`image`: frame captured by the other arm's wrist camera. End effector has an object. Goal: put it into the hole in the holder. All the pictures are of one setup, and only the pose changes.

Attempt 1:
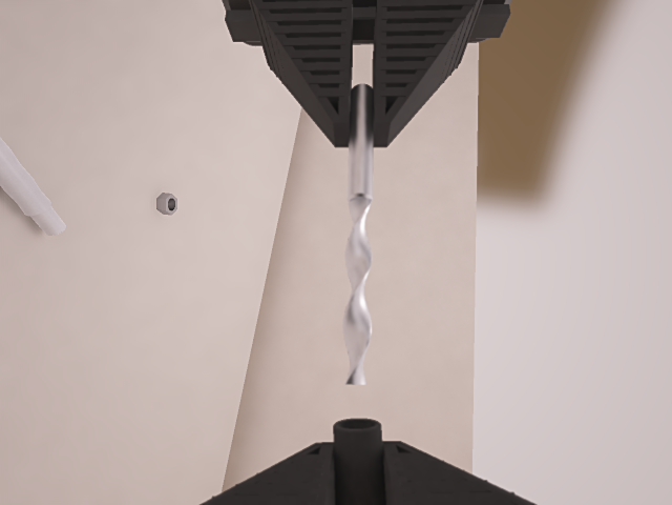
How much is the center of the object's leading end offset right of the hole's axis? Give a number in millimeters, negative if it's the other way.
0

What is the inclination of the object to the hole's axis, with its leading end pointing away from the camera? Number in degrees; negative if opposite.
-4

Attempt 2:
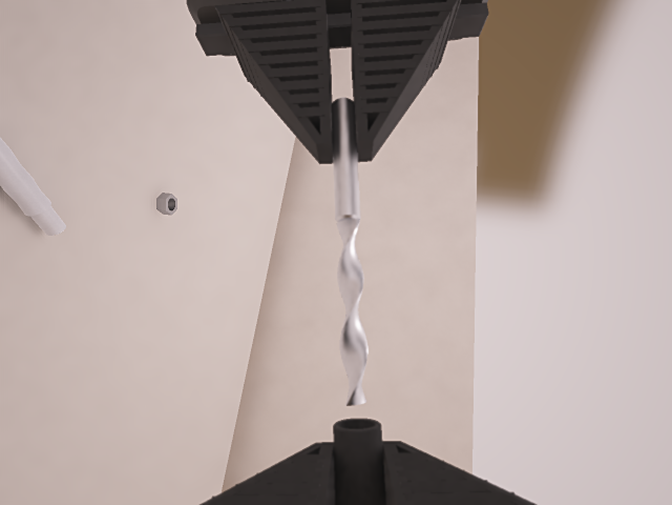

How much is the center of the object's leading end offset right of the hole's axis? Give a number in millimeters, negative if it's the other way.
0

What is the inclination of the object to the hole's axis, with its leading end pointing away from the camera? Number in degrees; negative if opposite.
0

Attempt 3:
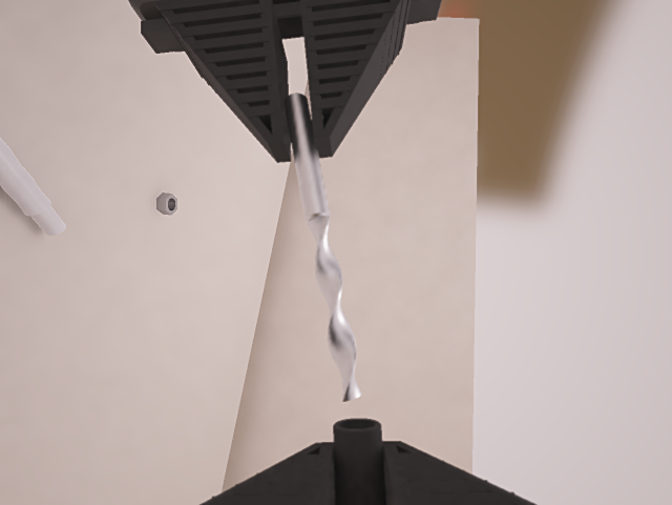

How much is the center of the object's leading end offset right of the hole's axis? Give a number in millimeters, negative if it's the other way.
-1

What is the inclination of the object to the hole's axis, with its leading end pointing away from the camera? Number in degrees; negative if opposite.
3

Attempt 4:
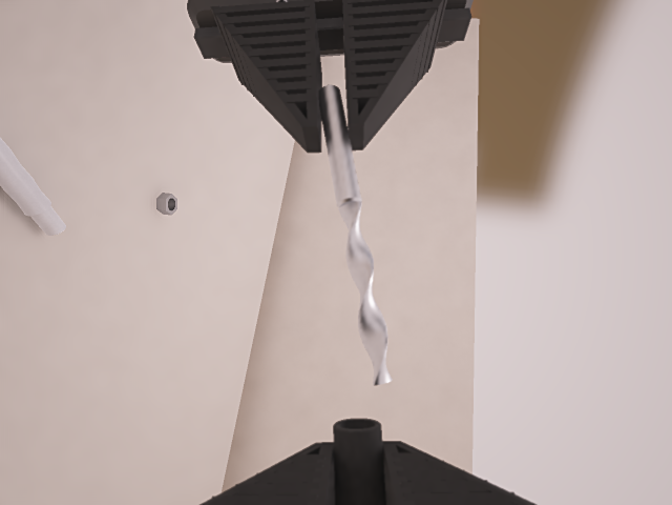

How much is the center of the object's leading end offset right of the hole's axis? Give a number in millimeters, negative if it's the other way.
8

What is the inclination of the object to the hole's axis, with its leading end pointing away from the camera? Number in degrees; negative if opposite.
0

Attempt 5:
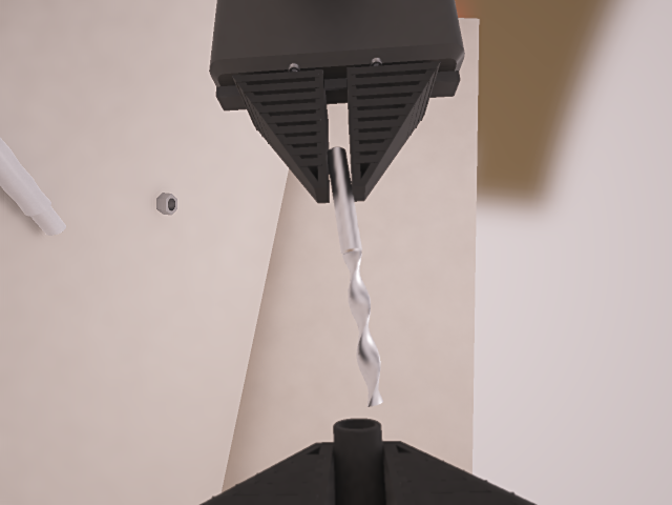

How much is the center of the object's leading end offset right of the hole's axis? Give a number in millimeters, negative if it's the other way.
6

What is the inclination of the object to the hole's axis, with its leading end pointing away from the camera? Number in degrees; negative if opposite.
1
